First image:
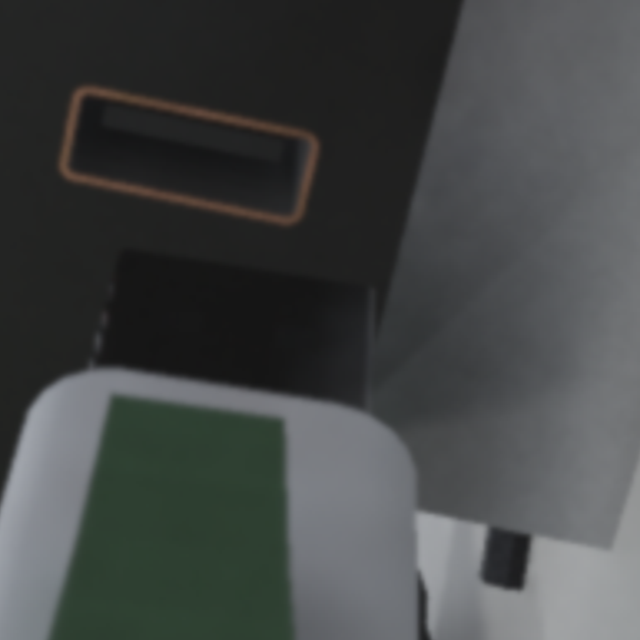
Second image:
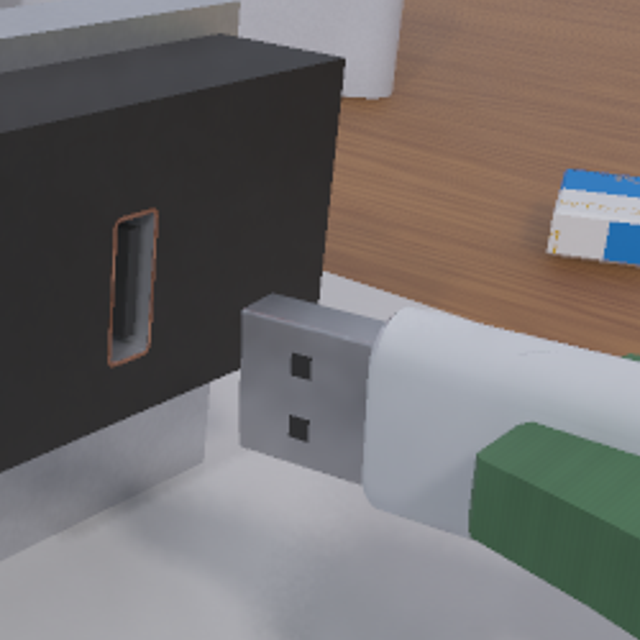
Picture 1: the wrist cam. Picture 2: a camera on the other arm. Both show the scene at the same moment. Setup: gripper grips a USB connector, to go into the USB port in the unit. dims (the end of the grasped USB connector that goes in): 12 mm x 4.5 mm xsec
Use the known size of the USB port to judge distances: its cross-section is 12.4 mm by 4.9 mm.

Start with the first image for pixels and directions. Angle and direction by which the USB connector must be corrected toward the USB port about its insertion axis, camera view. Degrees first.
4° clockwise
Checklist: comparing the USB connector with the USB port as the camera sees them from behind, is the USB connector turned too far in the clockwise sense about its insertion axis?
No
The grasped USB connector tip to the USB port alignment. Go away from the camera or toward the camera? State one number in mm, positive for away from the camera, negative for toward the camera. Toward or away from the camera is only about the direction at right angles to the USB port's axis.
0
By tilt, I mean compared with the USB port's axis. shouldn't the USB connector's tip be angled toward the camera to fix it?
yes
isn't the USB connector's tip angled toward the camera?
no
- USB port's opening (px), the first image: [188, 155]
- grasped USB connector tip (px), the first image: [240, 307]
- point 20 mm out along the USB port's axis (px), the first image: [154, 384]
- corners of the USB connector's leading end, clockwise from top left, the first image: [119, 244], [374, 284], [360, 369], [108, 329]
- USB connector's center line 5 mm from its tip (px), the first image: [232, 365]
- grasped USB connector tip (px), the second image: [254, 370]
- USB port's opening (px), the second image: [132, 288]
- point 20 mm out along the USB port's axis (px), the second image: [331, 354]
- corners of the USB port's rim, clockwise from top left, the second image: [116, 222], [155, 211], [146, 349], [109, 364]
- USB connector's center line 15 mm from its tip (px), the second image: [422, 418]
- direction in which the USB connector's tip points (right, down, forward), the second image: [-0.78, -0.27, 0.56]
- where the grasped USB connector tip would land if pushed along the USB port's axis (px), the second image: [130, 326]
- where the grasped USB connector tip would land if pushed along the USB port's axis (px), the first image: [253, 167]
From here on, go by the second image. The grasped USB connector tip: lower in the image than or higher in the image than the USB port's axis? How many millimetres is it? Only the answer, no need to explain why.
lower, 3 mm
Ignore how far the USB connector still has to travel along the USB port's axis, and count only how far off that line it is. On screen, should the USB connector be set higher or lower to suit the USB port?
higher
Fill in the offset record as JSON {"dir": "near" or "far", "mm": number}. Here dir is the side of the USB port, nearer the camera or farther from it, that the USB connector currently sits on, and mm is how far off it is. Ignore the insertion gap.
{"dir": "far", "mm": 2}
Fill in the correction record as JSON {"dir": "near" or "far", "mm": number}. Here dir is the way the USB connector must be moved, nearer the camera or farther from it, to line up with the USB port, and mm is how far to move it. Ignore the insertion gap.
{"dir": "near", "mm": 2}
